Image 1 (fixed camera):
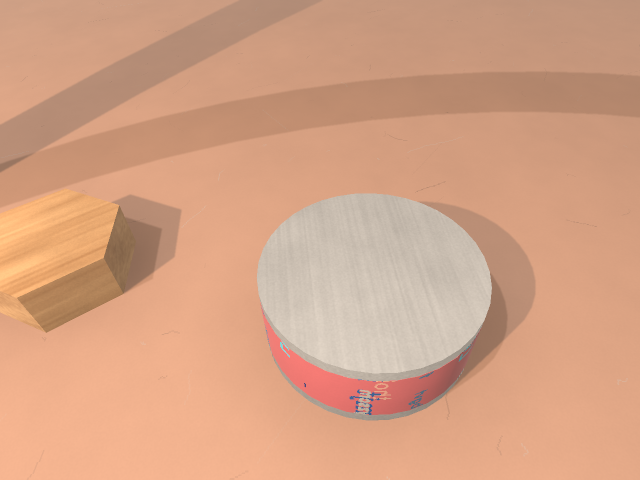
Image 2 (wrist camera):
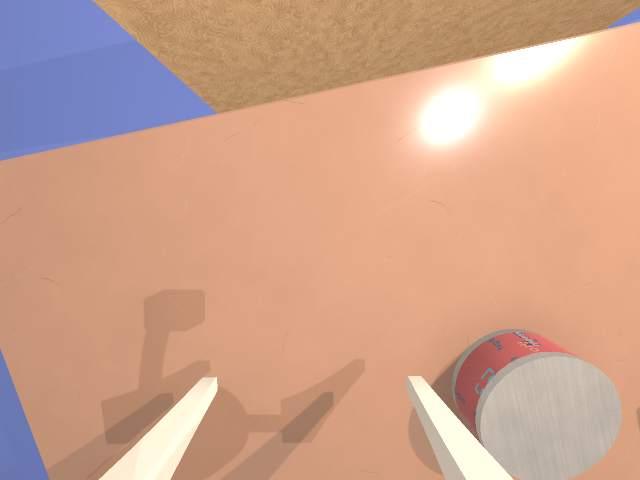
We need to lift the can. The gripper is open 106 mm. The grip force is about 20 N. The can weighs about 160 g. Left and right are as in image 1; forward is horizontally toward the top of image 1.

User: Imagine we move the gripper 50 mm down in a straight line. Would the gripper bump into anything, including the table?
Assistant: Yes
